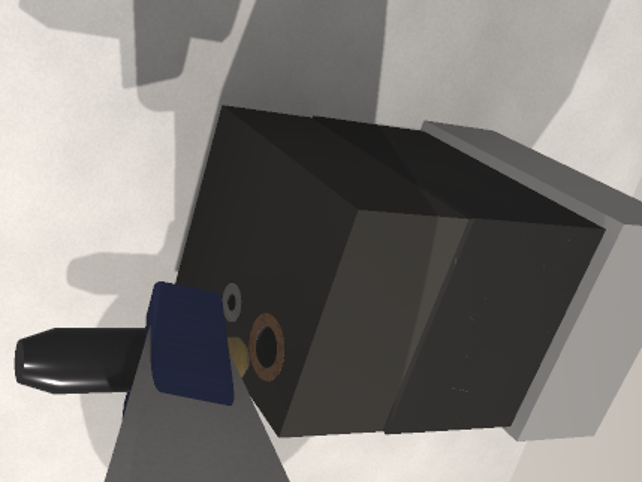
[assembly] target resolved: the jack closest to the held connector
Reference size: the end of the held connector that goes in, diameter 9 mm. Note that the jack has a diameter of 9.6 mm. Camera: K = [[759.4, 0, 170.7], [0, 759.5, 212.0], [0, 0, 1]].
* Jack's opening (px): (266, 346)
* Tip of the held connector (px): (242, 357)
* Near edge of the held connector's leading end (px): (249, 358)
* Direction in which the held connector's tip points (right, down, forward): [0.92, 0.06, 0.39]
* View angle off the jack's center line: 59°
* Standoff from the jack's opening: 8.6 mm
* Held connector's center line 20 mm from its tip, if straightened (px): (158, 358)
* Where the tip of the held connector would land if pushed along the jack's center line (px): (276, 357)
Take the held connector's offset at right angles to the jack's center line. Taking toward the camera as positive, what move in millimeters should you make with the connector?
-4.2 mm
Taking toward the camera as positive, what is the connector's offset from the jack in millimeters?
4.2 mm
